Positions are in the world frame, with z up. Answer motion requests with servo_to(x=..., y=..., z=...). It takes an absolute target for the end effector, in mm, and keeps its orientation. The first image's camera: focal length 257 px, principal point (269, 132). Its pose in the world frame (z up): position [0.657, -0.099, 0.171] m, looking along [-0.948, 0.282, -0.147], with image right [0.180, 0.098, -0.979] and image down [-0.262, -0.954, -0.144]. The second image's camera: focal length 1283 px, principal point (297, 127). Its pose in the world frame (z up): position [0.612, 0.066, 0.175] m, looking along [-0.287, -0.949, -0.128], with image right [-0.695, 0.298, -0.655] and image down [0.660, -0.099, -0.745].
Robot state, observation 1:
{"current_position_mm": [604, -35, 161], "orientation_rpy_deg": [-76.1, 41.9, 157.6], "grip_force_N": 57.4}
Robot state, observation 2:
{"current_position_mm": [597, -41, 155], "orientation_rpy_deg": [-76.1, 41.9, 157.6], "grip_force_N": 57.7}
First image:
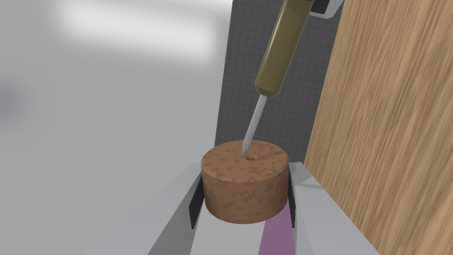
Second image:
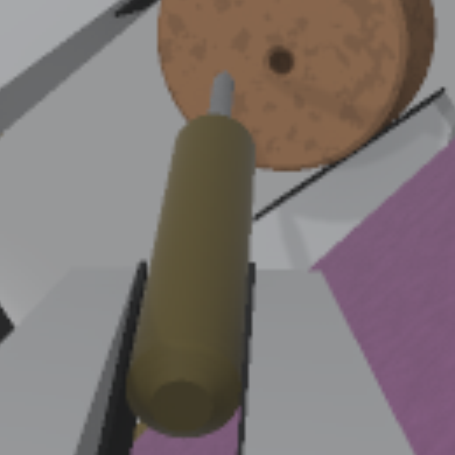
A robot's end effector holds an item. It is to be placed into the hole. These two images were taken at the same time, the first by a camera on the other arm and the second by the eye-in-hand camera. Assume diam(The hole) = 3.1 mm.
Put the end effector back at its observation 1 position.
servo_to(x=604, y=-35, z=161)

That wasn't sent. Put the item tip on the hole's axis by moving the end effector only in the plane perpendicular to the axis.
servo_to(x=594, y=-38, z=152)
